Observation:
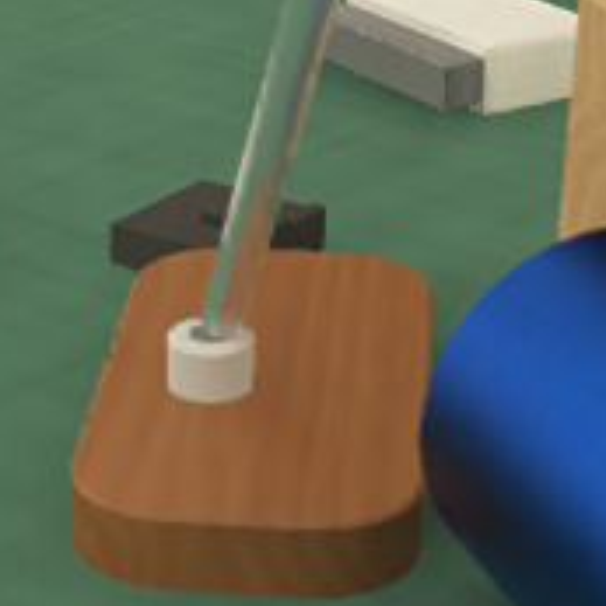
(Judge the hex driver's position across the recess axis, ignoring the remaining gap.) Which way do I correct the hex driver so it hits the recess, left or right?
left

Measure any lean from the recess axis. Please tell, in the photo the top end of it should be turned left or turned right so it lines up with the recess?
left

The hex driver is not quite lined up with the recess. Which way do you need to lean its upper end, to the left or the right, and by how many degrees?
To the left, 12°

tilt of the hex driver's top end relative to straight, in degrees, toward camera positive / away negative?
+13°

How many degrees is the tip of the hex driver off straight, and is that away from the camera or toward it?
13°, away from the camera

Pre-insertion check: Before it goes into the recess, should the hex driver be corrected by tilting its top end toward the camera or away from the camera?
Its top end should be tilted 13° away from the camera.
